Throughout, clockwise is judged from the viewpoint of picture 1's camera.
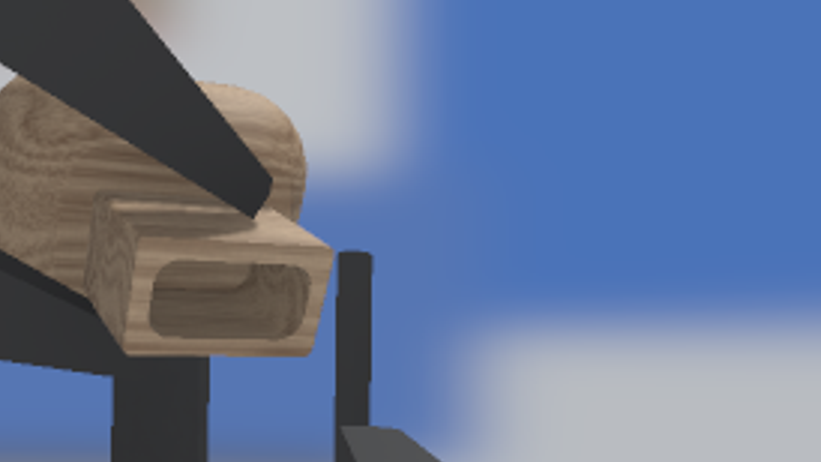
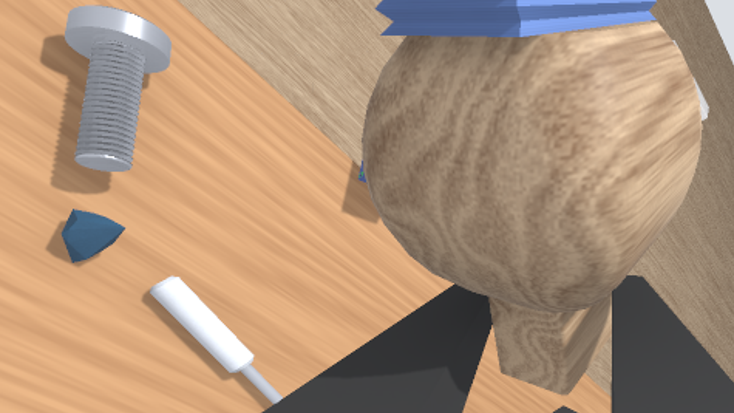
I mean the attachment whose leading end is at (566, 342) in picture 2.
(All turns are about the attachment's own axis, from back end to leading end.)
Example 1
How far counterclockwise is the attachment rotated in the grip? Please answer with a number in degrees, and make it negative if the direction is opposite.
25

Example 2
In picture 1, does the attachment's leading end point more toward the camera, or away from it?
toward
